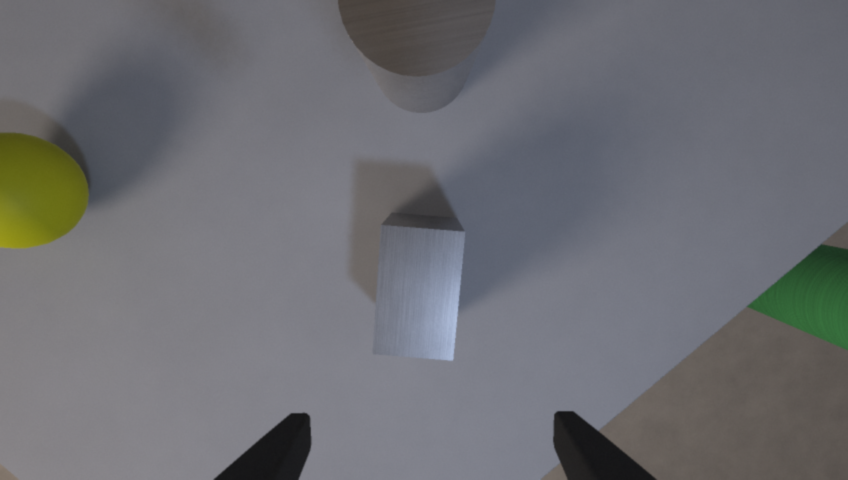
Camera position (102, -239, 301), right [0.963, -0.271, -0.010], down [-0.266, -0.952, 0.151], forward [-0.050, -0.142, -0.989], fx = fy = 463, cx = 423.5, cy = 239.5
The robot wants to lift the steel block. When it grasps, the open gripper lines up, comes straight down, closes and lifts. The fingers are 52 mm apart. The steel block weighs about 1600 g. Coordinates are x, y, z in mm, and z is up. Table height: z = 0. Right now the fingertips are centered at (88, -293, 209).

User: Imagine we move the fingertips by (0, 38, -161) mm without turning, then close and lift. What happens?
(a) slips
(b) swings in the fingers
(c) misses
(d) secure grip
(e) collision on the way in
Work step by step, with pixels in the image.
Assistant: Open fingertips: (364, 204) and (459, 203)
Their height above the table: 48 mm
Way in: clear.
Between the pads: nothing. They close 4 mm to the side of it.
Answer: c

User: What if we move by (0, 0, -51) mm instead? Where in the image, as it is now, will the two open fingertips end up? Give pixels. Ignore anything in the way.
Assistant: (350, 342) and (511, 341)

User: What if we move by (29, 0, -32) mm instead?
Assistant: (436, 341) and (623, 339)
